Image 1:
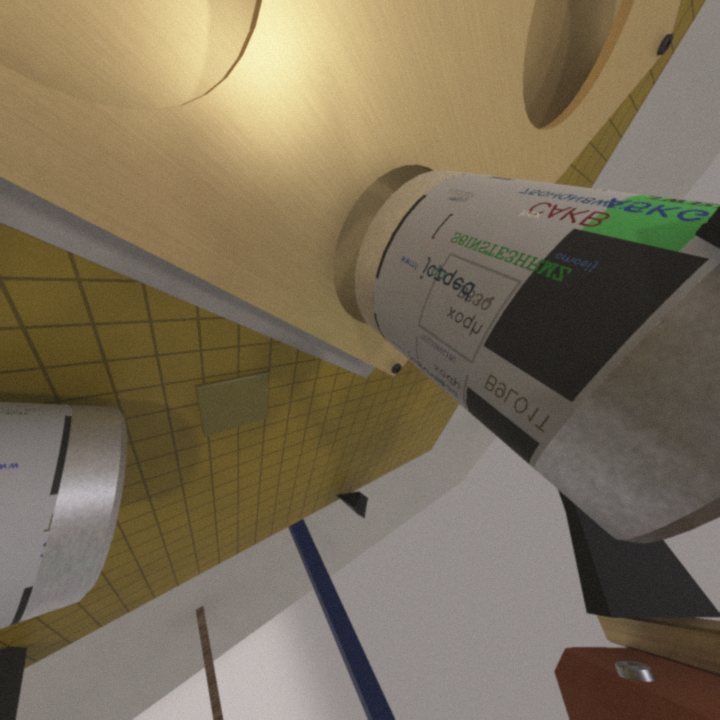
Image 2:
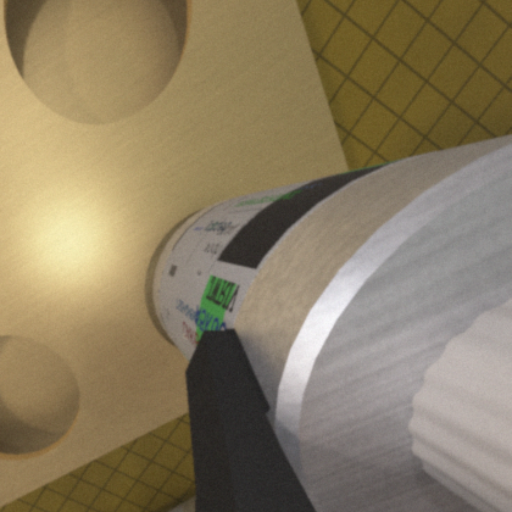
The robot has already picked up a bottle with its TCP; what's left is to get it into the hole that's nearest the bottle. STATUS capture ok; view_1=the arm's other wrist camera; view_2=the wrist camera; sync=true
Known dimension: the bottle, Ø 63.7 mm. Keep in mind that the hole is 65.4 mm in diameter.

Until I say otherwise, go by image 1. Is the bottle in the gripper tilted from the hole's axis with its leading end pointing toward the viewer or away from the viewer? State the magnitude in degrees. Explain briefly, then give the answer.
Leading end at (419, 264)
50 mm back along its center line: (534, 320)
If it were straight, that would be at (536, 324)
The difference has a component of 3.1 px toward the viewer
At about 1.02 px/mm, that's 3.1 / 1.02 = 3.0 mm
Its tail end leans asin(3.0 / 50) = 3° that way, so its leading end points away from the viewer
Answer: 3 deg away
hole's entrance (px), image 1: (399, 257)
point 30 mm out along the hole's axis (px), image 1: (452, 285)
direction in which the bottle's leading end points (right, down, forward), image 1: [-0.52, -0.55, 0.65]
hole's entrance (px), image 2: (220, 285)
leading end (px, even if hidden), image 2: (233, 284)
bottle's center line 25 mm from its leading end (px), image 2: (265, 296)
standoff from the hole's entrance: 10.6 mm
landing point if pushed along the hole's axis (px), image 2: (221, 281)
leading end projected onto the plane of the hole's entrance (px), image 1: (402, 256)
